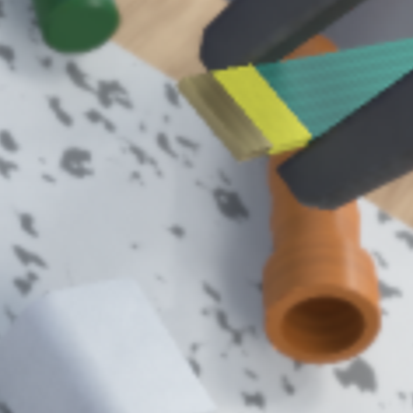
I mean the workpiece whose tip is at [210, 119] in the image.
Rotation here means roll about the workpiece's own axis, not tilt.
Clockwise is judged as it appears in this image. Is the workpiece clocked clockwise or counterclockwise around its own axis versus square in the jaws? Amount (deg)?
counterclockwise, 6.0 degrees
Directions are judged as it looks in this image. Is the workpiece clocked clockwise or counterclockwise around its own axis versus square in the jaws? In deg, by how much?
counterclockwise, 6.0 degrees
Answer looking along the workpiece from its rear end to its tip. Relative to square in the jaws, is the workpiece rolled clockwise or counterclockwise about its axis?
clockwise
